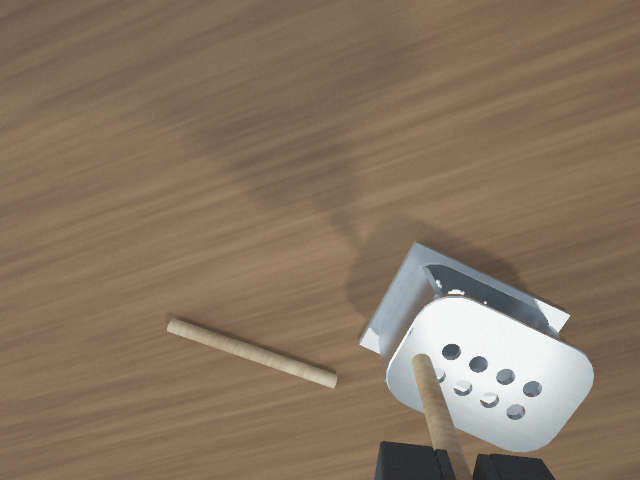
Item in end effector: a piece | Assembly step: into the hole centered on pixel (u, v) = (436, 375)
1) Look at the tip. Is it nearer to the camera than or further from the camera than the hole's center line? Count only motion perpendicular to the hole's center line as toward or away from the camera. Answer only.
nearer
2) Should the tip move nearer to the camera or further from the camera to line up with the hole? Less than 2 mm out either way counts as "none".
further
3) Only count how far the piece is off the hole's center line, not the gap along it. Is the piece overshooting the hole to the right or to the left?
left
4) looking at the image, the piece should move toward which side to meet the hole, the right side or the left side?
the right side
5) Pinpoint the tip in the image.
(421, 362)
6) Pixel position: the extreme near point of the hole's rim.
(433, 368)
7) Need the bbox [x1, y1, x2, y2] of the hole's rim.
[426, 367, 445, 384]
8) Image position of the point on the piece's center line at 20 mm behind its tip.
(436, 412)
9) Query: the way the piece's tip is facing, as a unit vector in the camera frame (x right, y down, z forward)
[0.07, -0.26, 0.96]
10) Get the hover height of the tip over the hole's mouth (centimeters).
0.95 cm
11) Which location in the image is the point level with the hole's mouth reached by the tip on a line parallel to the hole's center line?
(415, 343)
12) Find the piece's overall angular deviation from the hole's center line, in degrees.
0.0 deg
